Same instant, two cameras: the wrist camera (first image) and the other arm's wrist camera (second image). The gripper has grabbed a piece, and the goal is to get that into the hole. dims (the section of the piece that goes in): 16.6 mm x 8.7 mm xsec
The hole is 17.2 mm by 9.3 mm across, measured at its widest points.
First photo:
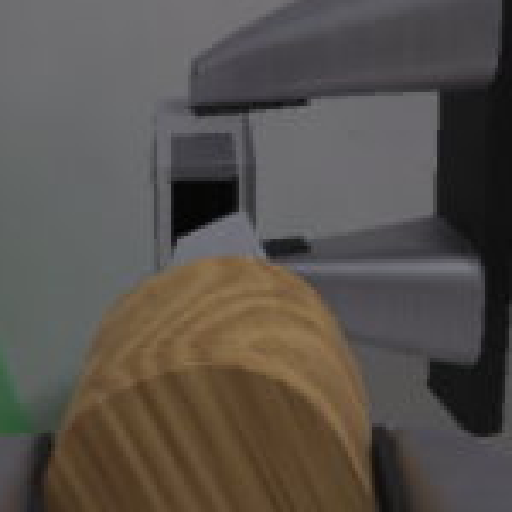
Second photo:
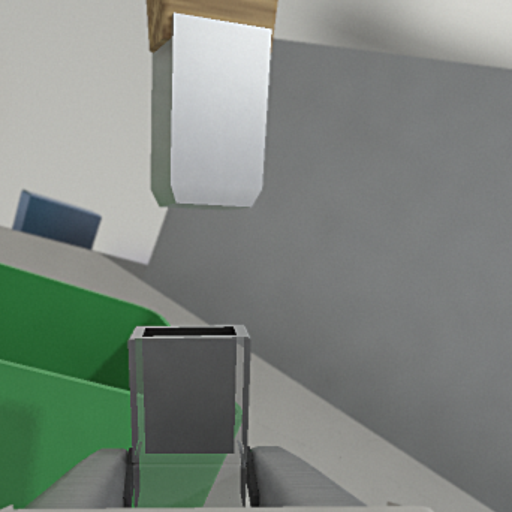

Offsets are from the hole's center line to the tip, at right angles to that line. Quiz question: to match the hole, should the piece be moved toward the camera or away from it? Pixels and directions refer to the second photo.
Away from it
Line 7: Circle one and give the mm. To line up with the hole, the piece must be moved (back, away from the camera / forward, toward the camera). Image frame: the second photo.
Back, away from the camera, 4.0 mm
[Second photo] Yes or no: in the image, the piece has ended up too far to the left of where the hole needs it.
No
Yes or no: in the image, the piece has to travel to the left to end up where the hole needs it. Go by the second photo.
Yes
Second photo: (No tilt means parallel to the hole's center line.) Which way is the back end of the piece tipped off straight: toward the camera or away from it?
The back end is tipped away from the camera.
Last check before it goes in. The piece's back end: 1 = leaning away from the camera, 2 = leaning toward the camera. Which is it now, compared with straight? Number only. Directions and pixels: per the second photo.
1
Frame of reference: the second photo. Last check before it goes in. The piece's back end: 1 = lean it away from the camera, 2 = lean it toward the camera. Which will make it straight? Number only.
2
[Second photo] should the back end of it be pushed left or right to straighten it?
left
